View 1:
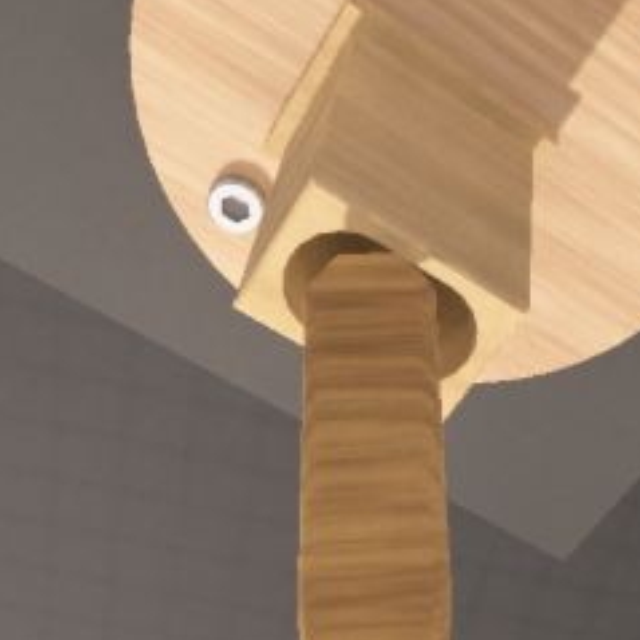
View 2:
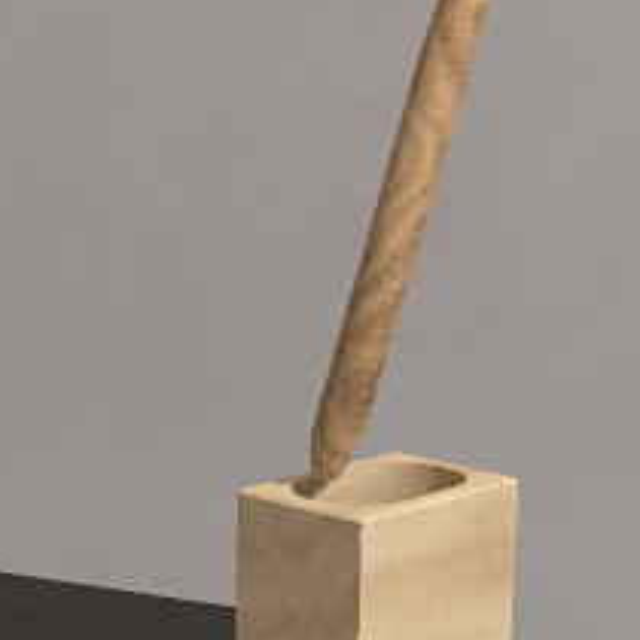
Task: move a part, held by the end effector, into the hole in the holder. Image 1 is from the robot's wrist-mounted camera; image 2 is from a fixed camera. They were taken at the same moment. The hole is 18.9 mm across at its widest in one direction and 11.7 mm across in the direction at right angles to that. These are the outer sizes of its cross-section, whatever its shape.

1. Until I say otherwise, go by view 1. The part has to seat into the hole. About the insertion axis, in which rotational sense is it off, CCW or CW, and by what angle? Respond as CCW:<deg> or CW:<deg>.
CCW:34.5
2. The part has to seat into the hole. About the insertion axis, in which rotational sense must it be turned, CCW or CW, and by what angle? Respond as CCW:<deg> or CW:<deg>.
CW:34.5
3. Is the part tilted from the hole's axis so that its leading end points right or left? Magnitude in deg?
Left, 8.1°
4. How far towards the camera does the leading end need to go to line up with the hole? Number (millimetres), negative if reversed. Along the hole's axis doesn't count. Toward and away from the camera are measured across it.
-4.8
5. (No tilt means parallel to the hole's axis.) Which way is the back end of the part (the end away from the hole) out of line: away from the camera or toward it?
Away from the camera
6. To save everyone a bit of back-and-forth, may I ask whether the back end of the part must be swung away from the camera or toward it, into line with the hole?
Toward
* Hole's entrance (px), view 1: x=381, y=310
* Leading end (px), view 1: x=370, y=264
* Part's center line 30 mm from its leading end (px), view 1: x=374, y=528
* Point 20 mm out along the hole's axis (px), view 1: x=359, y=433
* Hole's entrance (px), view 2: x=379, y=483
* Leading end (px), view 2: x=326, y=473
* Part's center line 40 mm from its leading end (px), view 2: x=448, y=52
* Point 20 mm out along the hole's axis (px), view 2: x=386, y=271
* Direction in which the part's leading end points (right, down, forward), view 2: [-0.26, 0.93, 0.25]
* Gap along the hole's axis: 0.7 mm
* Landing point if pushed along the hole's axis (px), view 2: x=326, y=481
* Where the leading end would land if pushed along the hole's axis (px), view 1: x=370, y=260
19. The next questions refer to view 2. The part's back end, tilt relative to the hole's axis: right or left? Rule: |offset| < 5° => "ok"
Right
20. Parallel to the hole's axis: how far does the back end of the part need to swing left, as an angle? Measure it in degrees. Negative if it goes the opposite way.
14.5
